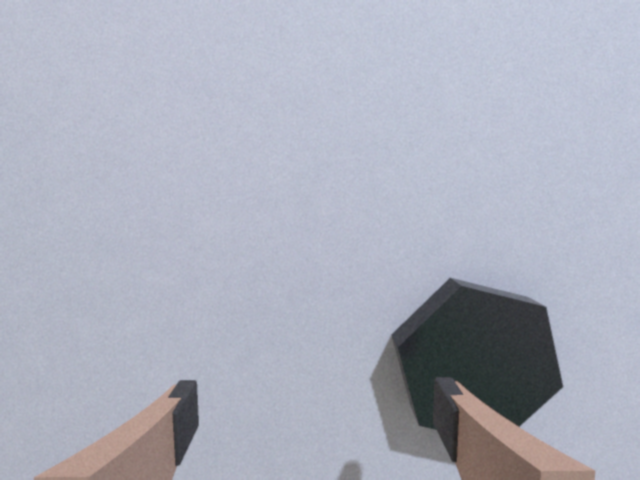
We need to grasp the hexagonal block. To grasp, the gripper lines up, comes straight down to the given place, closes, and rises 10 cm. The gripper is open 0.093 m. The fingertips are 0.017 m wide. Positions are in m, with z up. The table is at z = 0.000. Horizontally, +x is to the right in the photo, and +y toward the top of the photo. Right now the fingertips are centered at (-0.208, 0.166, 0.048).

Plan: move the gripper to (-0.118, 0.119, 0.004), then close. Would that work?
No.
